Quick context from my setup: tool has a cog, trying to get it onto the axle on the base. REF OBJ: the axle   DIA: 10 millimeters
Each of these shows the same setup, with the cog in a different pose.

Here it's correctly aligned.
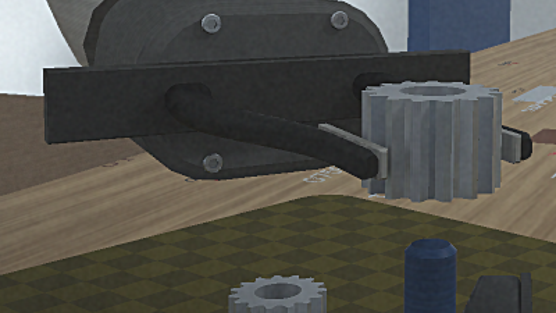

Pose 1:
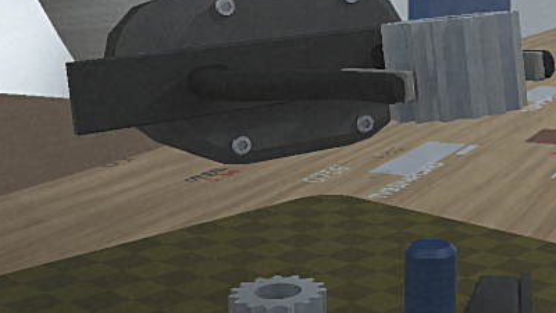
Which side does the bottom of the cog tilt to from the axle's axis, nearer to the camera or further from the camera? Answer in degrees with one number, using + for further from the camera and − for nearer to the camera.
-3
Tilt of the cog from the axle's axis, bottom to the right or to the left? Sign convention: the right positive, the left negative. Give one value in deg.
+7
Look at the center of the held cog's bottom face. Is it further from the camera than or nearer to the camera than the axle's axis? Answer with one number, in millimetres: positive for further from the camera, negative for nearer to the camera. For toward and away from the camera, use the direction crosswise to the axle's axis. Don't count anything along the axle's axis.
+2.1
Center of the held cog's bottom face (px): (459, 111)
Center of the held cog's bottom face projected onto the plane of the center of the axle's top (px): (457, 240)
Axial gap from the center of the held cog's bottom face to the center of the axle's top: 25.2 mm

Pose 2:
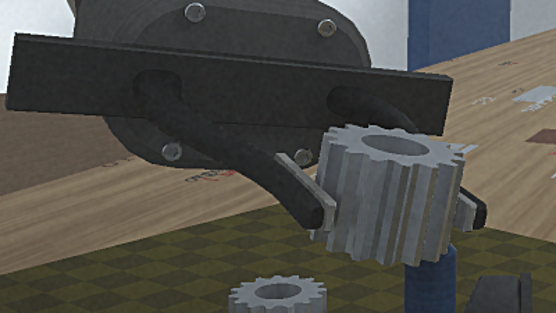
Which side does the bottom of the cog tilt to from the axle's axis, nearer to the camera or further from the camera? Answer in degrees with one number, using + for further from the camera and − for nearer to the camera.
+3
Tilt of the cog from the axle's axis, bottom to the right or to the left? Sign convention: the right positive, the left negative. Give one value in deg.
-10
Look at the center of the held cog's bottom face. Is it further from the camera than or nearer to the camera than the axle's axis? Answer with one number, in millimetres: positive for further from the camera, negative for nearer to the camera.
-4.3
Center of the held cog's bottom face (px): (377, 238)
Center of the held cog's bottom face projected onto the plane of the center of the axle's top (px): (377, 251)
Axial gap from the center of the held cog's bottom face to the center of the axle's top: 2.6 mm

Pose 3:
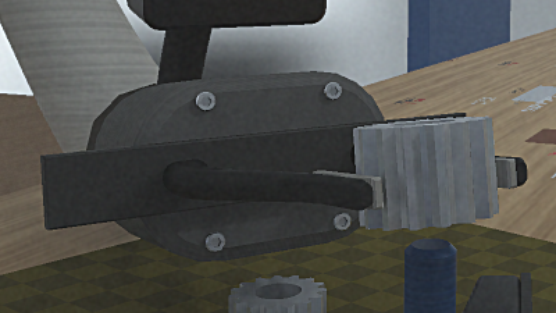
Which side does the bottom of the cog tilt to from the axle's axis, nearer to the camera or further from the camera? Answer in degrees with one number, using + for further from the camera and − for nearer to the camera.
-8
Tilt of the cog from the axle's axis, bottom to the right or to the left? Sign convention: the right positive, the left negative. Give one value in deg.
+5
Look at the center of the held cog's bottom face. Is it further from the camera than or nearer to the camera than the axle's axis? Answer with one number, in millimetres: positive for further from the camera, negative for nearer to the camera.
-1.6
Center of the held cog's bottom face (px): (430, 218)
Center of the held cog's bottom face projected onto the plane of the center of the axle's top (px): (429, 246)
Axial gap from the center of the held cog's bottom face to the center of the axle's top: 5.5 mm

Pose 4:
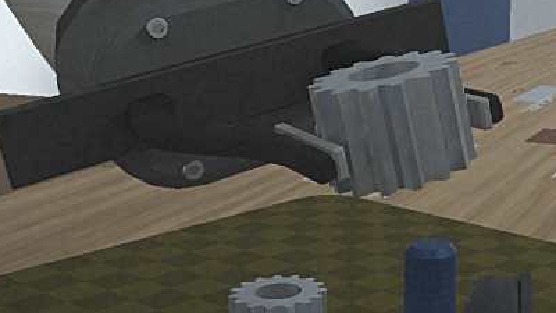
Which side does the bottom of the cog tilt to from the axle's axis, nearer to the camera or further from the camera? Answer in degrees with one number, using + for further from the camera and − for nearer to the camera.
+5
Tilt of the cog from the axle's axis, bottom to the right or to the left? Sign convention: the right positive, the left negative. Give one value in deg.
+12
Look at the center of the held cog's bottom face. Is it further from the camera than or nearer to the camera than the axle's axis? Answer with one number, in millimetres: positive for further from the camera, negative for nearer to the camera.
-11.7
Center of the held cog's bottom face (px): (403, 168)
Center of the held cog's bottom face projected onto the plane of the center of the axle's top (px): (402, 264)
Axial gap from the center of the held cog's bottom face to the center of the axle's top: 17.3 mm

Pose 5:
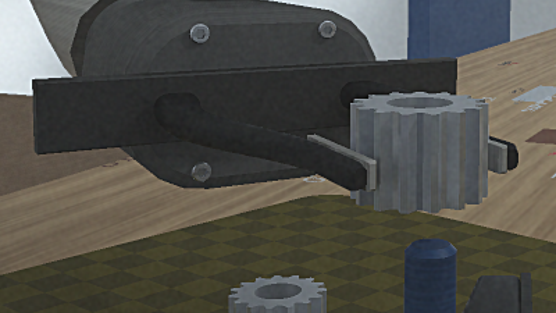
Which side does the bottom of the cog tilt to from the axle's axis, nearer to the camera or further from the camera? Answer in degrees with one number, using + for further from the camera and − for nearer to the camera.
0
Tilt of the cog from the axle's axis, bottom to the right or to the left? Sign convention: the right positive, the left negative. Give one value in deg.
0
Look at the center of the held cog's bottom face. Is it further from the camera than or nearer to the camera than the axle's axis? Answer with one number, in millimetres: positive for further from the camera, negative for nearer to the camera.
+2.8
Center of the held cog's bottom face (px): (419, 195)
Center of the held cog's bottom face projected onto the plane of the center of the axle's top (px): (418, 239)
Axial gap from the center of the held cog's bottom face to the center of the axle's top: 8.8 mm

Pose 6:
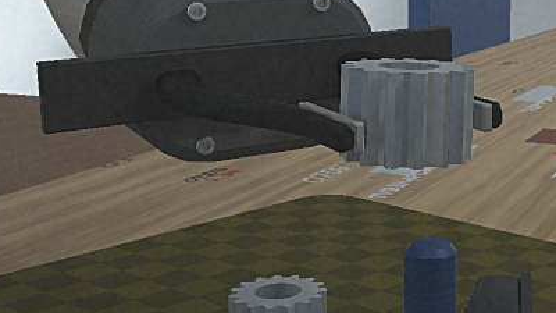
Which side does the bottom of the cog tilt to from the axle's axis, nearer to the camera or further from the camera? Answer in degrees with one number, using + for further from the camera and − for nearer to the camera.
-1
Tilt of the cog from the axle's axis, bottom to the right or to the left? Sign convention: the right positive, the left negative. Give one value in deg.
-1
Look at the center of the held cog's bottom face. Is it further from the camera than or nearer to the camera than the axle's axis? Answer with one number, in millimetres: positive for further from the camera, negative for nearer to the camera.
+10.1
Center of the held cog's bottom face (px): (405, 155)
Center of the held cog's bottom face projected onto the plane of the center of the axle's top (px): (404, 228)
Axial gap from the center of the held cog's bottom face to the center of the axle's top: 14.9 mm

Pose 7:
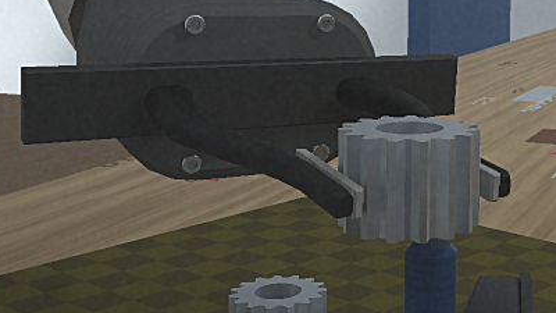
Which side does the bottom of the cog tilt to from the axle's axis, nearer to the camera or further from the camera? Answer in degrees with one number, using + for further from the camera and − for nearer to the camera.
0
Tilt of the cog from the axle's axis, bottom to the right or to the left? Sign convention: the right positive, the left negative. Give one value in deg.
0
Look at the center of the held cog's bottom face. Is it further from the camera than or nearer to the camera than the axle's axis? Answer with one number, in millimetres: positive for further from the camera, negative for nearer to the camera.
-2.4
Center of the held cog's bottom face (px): (408, 222)
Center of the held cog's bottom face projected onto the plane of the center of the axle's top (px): (408, 248)
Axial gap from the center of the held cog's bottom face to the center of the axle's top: 4.9 mm
